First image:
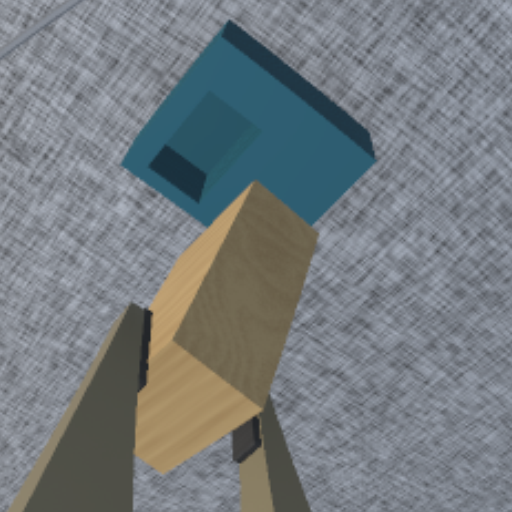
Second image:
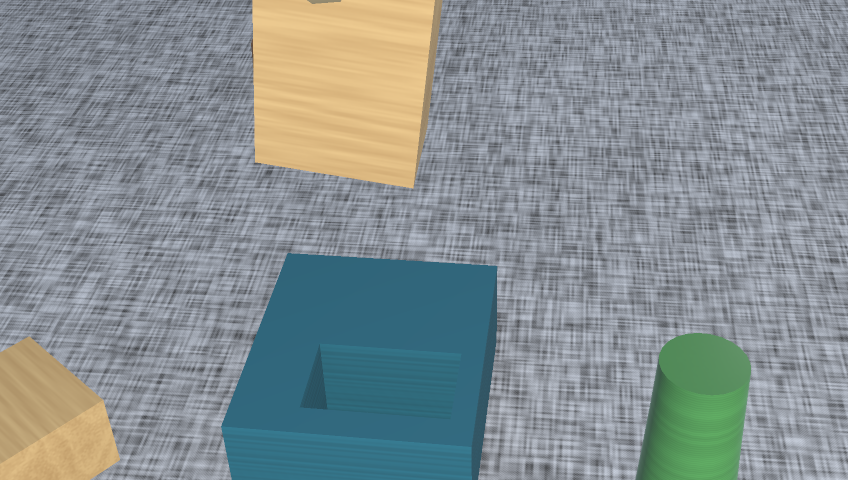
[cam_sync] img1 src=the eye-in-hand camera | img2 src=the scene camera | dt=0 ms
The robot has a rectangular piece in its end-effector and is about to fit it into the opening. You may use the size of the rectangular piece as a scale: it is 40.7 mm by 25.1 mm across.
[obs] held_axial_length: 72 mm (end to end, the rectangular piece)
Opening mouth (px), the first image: (203, 149)
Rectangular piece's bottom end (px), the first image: (246, 246)
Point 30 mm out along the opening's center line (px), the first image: (193, 182)
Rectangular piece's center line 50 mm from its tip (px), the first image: (196, 352)
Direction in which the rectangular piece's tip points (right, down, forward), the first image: [0.31, -0.54, 0.78]
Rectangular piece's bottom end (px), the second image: (343, 144)
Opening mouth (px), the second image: (382, 379)
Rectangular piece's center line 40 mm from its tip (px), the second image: (350, 13)
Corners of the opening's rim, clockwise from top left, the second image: (319, 343), (461, 353), (450, 419), (299, 407)
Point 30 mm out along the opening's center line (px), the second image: (376, 297)
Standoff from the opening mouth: 65.1 mm
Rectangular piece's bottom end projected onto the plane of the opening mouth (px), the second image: (360, 331)
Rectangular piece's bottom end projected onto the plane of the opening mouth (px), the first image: (258, 160)
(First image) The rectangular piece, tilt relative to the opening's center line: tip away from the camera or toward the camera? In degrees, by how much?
Toward, 4 degrees
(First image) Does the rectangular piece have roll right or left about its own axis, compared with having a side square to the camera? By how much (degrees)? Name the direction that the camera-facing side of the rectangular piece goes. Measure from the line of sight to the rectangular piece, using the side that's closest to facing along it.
Right, 18 degrees
